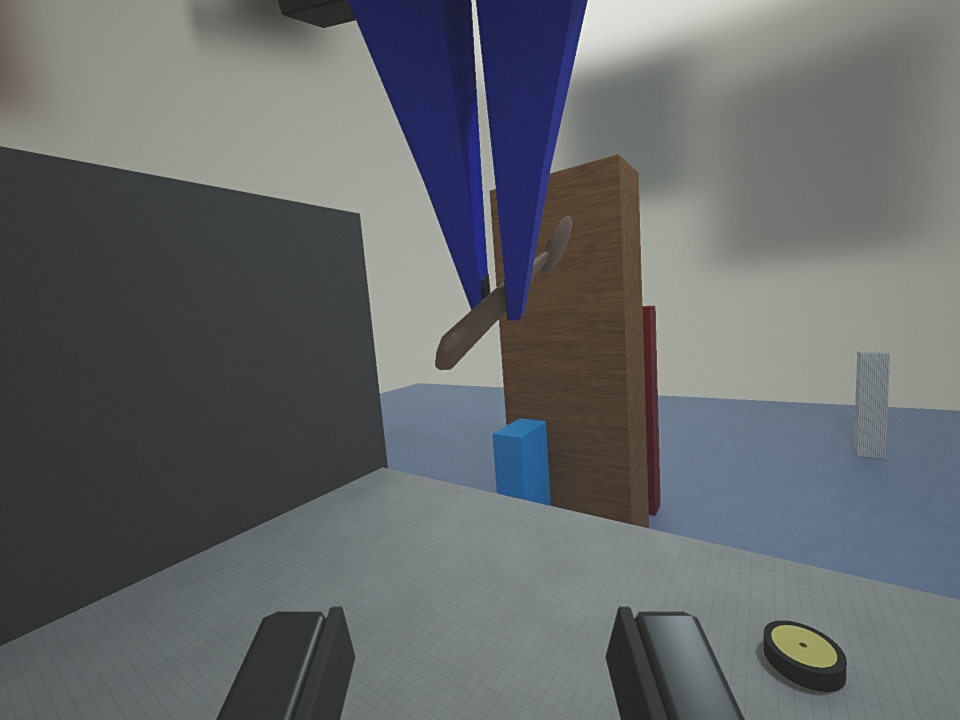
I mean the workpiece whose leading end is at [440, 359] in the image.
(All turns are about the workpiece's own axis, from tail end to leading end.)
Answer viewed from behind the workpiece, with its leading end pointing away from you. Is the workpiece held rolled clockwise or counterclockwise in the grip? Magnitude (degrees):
counterclockwise, 17°
